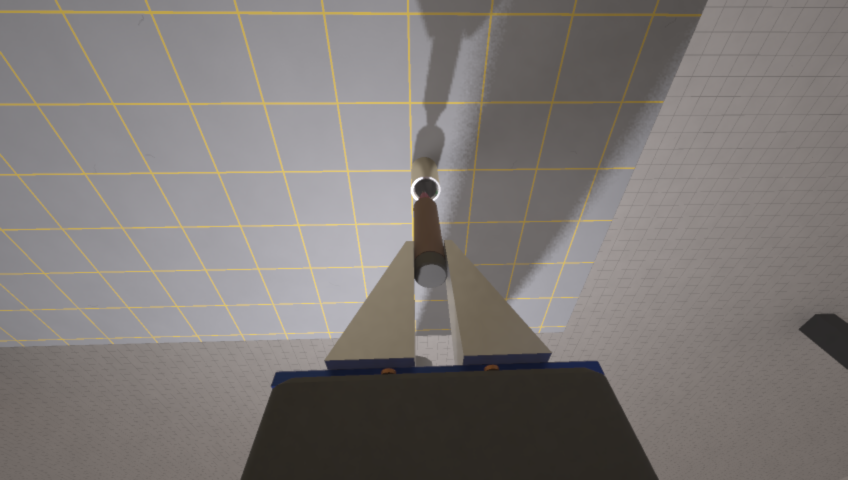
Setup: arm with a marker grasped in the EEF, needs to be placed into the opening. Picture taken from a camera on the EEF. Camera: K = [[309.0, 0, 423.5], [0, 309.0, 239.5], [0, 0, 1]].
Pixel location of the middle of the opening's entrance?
(425, 190)
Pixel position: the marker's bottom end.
(423, 191)
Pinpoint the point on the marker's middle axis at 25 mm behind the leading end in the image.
(424, 205)
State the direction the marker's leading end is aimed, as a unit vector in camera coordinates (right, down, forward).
[-0.03, -0.54, 0.84]
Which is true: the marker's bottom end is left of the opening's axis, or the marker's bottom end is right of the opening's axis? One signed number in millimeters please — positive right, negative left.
-2
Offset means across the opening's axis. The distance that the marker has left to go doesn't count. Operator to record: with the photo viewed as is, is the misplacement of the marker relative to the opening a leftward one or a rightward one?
Leftward
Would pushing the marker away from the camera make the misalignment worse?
No
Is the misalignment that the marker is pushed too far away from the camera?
No
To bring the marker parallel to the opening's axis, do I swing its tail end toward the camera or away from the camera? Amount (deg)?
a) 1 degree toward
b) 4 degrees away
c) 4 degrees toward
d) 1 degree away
b
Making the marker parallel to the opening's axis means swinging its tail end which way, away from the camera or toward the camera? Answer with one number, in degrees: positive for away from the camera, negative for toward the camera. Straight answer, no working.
4
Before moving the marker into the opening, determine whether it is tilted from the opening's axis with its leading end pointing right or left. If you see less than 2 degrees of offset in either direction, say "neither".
neither
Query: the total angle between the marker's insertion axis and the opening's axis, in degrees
4
